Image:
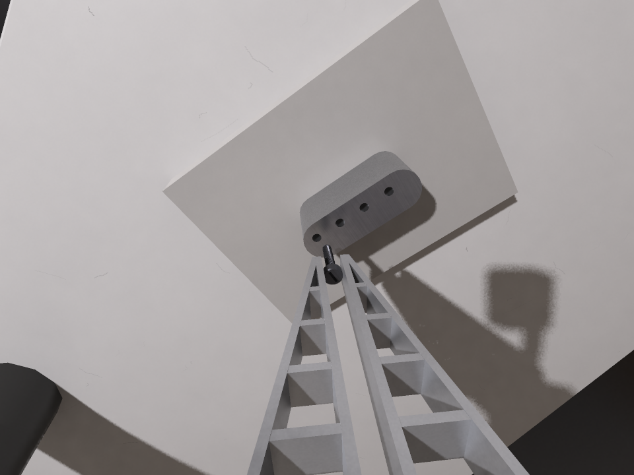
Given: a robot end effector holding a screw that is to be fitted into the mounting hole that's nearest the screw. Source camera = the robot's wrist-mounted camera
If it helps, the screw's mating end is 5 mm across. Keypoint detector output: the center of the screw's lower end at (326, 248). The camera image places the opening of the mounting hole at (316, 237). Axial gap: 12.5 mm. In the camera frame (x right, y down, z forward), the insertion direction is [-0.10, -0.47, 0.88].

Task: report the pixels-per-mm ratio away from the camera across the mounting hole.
1.5
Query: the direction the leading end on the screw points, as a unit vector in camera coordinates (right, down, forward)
[-0.08, -0.43, 0.90]
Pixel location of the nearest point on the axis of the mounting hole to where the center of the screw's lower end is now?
(318, 248)
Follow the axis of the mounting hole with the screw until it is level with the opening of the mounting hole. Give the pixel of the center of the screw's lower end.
(324, 237)
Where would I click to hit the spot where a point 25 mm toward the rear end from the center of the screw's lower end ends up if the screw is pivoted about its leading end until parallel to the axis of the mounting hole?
(333, 273)
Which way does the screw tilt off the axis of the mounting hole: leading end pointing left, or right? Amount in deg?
right, 1°
